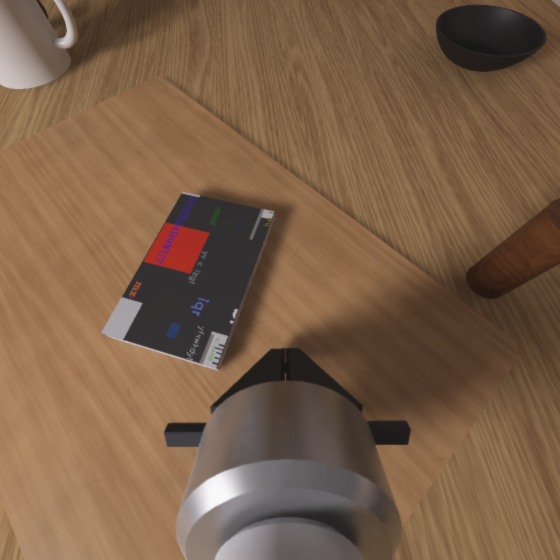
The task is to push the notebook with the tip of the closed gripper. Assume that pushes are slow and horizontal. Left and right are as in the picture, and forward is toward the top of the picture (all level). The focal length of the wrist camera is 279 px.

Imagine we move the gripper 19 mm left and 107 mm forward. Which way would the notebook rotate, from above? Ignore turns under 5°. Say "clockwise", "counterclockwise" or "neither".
counterclockwise

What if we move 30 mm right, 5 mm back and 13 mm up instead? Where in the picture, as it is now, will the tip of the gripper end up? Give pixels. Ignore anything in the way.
[334, 357]

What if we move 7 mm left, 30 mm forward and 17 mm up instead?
[274, 301]

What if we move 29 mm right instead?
[328, 353]

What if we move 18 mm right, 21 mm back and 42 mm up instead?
[322, 380]
